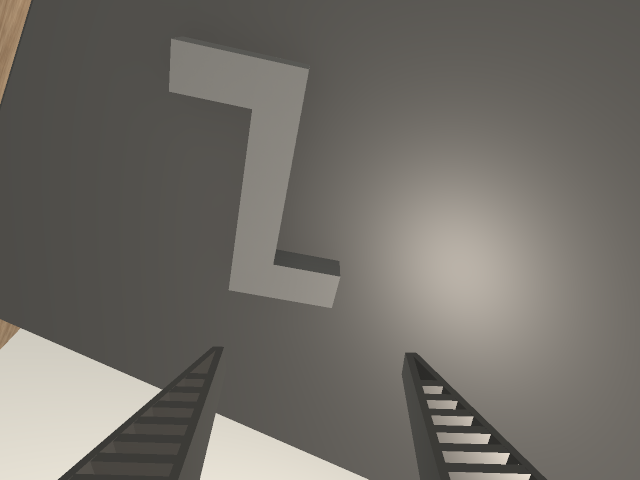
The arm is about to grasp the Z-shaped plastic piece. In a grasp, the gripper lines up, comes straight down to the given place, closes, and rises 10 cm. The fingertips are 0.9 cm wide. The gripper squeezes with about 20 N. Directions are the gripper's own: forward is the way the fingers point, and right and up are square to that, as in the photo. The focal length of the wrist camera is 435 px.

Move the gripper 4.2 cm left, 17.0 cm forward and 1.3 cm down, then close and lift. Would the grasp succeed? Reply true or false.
true

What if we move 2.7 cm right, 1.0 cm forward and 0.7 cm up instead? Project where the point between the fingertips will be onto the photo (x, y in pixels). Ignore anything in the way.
(404, 320)

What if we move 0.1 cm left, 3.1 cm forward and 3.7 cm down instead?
(311, 376)

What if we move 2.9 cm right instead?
(413, 363)
